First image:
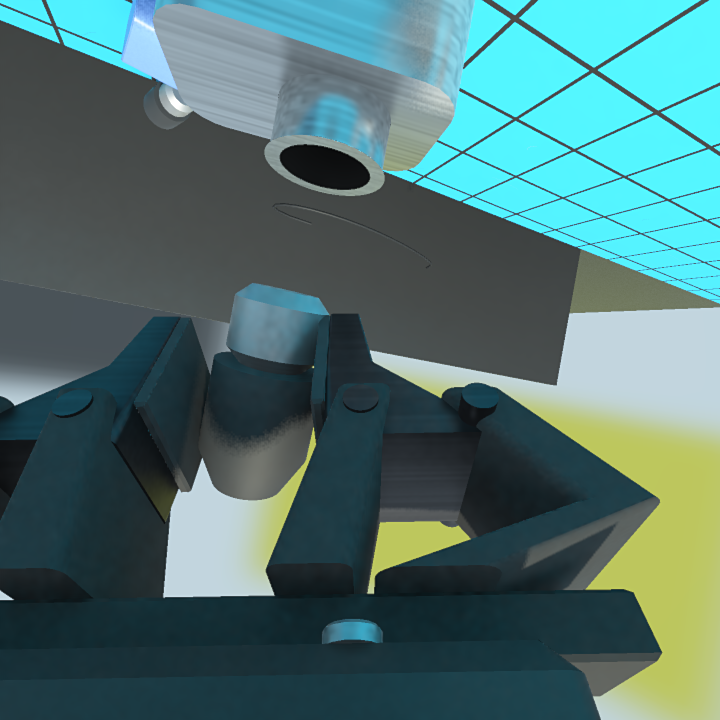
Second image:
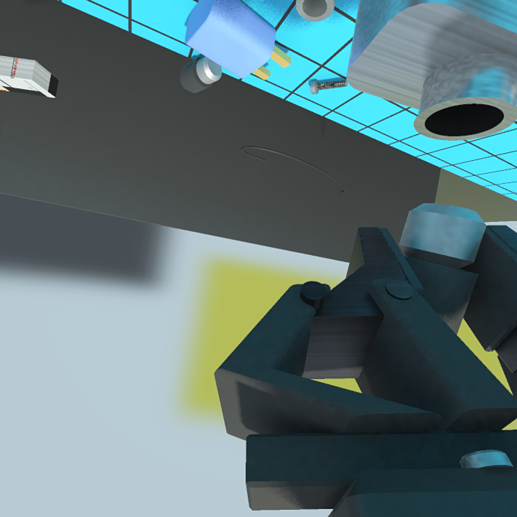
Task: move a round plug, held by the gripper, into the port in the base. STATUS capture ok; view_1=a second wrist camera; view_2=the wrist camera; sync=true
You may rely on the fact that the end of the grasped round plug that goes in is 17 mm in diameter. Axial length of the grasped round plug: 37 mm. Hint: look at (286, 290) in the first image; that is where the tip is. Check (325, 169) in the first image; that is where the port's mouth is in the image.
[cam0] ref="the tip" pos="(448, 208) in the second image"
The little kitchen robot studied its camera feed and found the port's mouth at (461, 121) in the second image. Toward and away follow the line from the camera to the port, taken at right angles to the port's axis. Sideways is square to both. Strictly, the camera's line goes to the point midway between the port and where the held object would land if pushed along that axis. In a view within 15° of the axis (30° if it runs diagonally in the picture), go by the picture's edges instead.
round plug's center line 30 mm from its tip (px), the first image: (254, 446)
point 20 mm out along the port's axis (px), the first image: (306, 272)
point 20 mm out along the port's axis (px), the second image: (448, 195)
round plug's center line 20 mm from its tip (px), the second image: (423, 284)
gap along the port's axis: 25 mm
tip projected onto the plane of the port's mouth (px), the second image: (466, 111)
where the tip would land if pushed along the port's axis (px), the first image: (310, 154)

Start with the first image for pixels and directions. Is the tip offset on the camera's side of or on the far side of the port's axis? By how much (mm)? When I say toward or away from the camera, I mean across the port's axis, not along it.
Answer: camera's side, 4 mm

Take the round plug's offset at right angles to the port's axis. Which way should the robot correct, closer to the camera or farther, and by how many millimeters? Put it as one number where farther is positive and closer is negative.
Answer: +4 mm

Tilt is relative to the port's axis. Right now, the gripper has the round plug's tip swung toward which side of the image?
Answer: Right

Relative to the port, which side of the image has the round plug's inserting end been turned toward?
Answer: Right

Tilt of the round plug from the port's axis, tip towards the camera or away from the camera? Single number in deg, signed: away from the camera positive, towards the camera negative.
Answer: -8.9

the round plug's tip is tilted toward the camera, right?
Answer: yes

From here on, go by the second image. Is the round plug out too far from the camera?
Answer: No

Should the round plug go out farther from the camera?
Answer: Yes
